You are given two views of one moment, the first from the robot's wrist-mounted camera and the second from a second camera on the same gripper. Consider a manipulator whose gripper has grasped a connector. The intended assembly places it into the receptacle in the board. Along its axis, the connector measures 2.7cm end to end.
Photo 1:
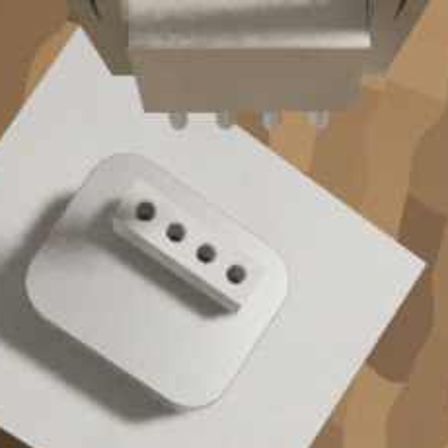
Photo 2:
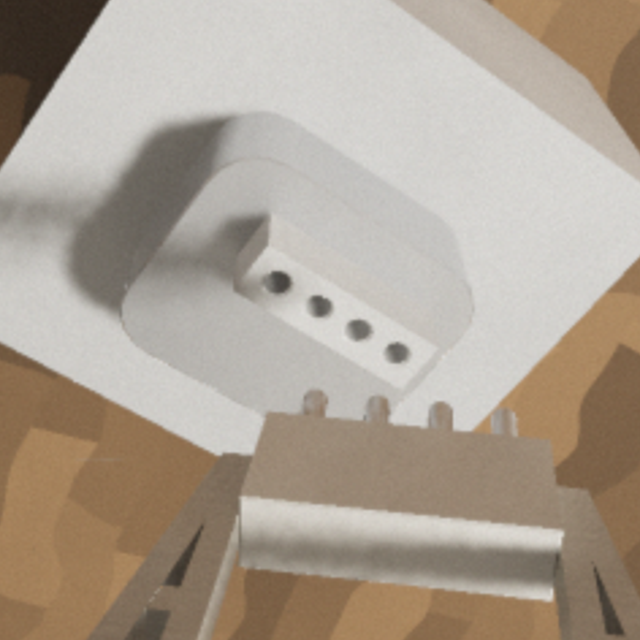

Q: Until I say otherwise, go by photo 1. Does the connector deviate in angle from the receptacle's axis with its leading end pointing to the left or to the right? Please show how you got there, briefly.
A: Leading end at [248, 121]
20 mm back along its center line: [248, 47]
If it were straight, that would be at [267, 60]
The difference has a component of 21.9 px to the left
At about 6.94 px/mm, that's 21.9 / 6.94 = 3.2 mm
Its back end leans asin(3.2 / 20) = 9° that way, so its leading end points to the right
So: right
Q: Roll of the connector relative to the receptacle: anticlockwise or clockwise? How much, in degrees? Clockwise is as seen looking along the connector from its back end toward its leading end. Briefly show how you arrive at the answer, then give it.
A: Across its leading end, its midline runs from [171, 121] to [325, 120]
Matched to the receptacle, that would run from [183, 80] to [313, 162]
So it's rolled about 33° anticlockwise
So: anticlockwise, 33°
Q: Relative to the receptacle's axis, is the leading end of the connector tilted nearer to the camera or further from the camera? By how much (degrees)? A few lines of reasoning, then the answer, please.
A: Leading end at [248, 121]
20 mm back along its center line: [248, 47]
If it were straight, that would be at [267, 60]
The difference has a component of 6.9 px further from the camera
At about 6.8 px/mm, that's 6.9 / 6.8 = 1.0 mm
Its back end leans asin(1.0 / 20) = 3° that way, so its leading end points nearer to the camera
So: nearer, 3°
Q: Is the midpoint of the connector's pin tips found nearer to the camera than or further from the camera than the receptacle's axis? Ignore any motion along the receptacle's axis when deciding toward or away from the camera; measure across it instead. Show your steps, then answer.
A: Photo 1: leading end at [248, 121], receptacle at [190, 242]
Photo 2: leading end at [409, 408], receptacle at [337, 320]
Let g be the gap along the axis, d the offset away from photo 1's camera, and s the offset to the right in photo 1
s ≈ 4.7 mm
In photo 1 it looks 22.0 mm out along the axis: 0.27 g + 0.96 d - 0.05 s = 22.0
In photo 2 it looks 11.6 mm out along the axis: 0.54 g - 0.79 d + 0.28 s = 11.6
Solving: g = 37.5 mm, d = 12.6 mm
So: further
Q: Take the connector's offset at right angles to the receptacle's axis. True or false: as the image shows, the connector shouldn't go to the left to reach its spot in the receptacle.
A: False
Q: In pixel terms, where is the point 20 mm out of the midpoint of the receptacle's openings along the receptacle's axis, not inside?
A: [196, 214]
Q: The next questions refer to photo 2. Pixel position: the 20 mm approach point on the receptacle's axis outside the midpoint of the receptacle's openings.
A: [340, 395]
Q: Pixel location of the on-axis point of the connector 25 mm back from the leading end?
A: [397, 538]
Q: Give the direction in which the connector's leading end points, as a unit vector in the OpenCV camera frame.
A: [0.08, -0.35, 0.93]
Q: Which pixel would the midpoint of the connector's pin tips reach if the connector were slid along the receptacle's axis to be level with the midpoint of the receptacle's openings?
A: [390, 263]
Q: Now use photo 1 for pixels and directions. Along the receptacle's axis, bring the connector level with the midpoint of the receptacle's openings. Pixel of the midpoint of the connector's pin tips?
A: [225, 194]
